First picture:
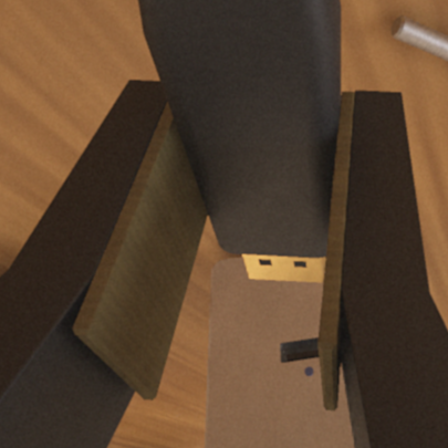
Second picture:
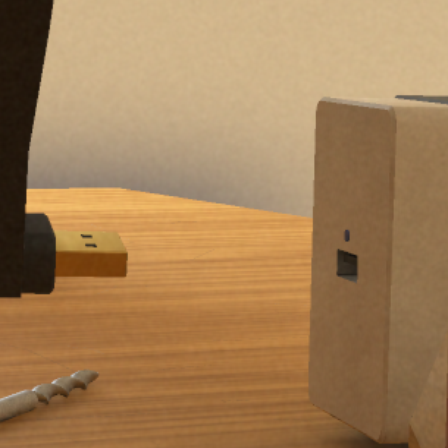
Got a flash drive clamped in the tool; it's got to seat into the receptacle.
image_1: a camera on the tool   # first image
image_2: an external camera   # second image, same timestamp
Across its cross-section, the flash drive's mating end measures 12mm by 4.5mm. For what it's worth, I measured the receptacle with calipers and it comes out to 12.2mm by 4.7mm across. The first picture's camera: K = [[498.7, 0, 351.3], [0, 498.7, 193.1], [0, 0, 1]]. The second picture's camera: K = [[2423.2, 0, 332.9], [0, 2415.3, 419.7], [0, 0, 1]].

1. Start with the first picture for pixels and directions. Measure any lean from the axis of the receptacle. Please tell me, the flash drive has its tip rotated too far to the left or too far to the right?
Too far to the left.
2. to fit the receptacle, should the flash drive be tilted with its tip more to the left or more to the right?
right
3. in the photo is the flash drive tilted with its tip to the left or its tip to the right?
left
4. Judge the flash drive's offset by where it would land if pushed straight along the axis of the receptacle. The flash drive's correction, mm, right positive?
-0.6 mm
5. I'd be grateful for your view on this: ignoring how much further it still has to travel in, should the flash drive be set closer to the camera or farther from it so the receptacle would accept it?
farther
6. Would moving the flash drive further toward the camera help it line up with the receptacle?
No
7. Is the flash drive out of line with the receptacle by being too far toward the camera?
Yes
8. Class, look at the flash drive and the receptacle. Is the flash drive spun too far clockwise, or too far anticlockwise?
clockwise
